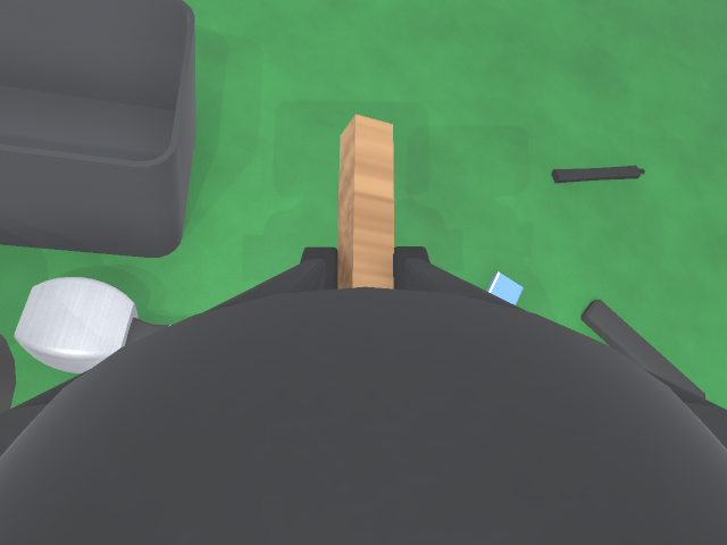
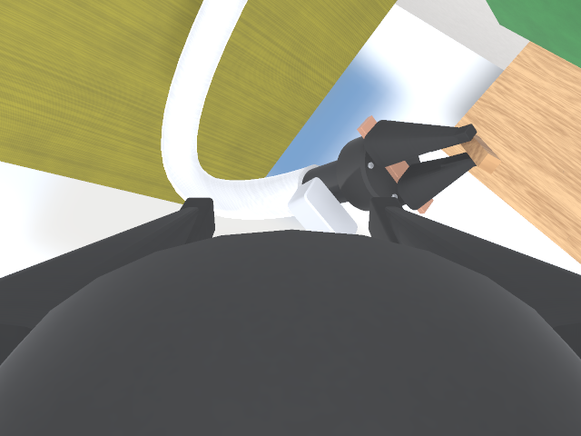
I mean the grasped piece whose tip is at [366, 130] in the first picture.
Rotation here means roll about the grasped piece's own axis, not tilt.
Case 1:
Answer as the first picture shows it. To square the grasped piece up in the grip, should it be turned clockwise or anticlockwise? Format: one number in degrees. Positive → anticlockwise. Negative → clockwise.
+24

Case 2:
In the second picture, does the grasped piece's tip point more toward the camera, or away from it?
Toward
